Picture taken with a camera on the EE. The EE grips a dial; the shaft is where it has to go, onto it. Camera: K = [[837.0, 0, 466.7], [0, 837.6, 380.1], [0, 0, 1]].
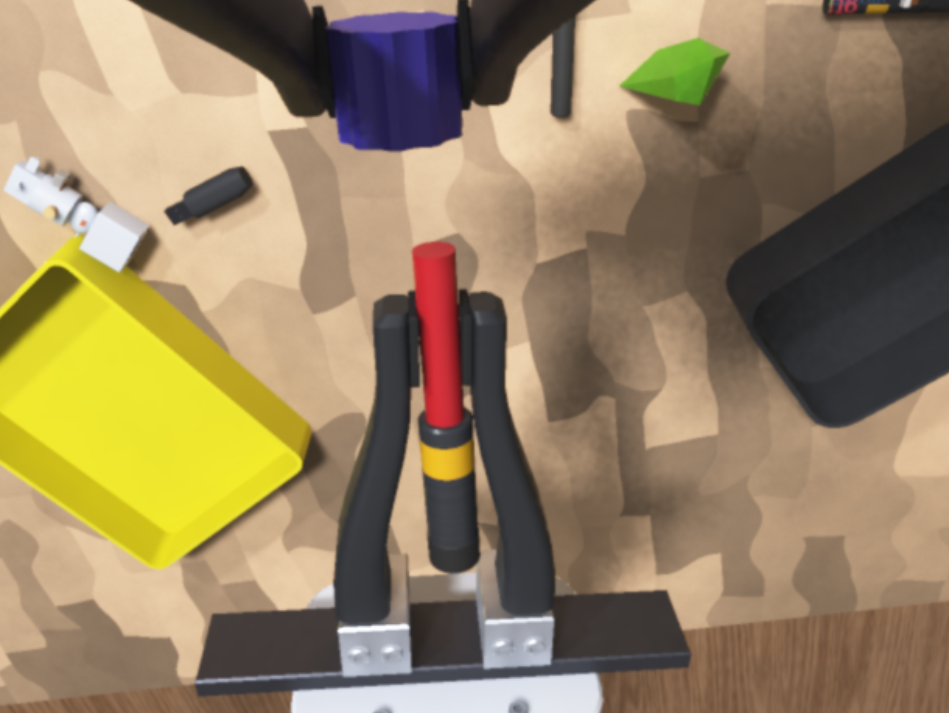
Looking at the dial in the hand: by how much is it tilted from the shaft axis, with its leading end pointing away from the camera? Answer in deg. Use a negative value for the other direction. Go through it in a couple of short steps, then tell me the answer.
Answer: If it were straight, the dial would be seen about 75° from end-on
It's seen about 75° from end-on
Its tail end leans 75 - 75 = 0°
So: 0
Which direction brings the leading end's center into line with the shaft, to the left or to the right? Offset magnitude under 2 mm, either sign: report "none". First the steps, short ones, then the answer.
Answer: Leading end at (401, 133), shaft at (433, 249)
Gap along the axis ≈ 24.0 mm
Pushed straight on, it lands at (412, 258)
Its miss has a component of 22.2 px to the left
Scale that way ≈ 5.11 px/mm
Offset = 22.2 / 5.11 = 4.3 mm
So: right
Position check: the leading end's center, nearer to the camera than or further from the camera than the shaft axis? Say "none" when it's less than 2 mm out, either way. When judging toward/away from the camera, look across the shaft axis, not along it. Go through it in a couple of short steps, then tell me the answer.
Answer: Leading end at (401, 133), shaft at (433, 249)
Gap along the axis ≈ 24.0 mm
Pushed straight on, it lands at (412, 258)
Its miss has a component of 7.5 px nearer to the camera
Scale that way ≈ 1.97 px/mm
Offset = 7.5 / 1.97 = 3.8 mm
So: nearer
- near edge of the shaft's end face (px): (434, 258)
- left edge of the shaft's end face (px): (411, 251)
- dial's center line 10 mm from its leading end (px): (396, 75)
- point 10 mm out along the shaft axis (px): (430, 200)
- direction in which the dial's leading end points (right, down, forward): [0.04, 0.85, 0.52]
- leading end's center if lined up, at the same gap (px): (425, 127)
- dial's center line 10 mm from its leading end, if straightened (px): (396, 75)
